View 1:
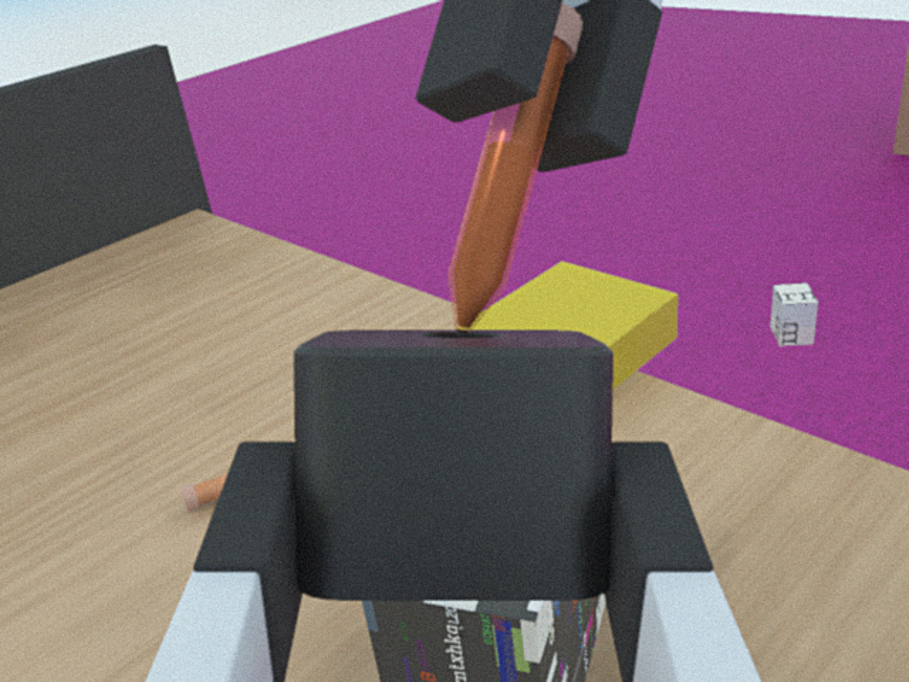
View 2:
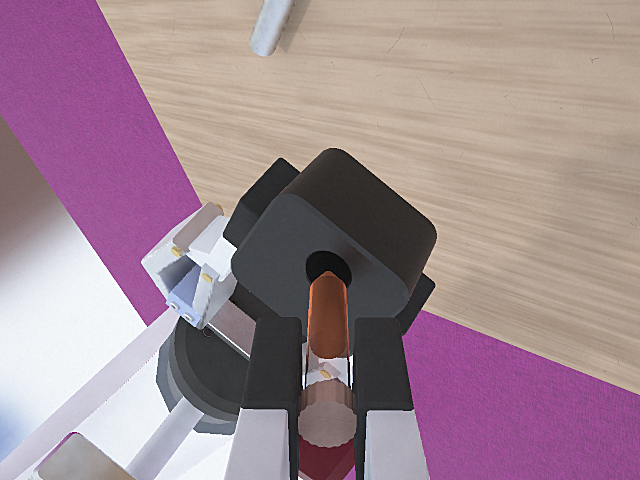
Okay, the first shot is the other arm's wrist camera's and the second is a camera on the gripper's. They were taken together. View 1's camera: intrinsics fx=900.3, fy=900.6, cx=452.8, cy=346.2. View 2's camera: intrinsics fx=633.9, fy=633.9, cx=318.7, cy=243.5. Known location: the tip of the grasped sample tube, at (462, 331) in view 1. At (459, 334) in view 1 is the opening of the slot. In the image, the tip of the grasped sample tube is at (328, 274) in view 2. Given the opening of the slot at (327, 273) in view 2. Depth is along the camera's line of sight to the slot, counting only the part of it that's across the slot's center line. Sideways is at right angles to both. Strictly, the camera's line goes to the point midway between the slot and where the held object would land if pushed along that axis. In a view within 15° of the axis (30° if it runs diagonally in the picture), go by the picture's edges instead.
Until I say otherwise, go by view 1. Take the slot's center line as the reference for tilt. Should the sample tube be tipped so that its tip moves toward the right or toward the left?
Its tip should move toward the right.

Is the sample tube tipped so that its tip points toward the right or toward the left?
Its tip points toward the left.

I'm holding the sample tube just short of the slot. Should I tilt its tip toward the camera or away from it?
Away from the camera.

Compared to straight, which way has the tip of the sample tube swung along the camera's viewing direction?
Toward the camera
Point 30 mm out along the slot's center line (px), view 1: (460, 142)
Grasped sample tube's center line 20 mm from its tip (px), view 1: (494, 214)
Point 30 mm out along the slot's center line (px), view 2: (280, 340)
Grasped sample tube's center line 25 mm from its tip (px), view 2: (327, 329)
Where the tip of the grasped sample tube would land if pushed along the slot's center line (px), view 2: (329, 273)
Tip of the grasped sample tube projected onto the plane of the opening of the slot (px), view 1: (462, 334)
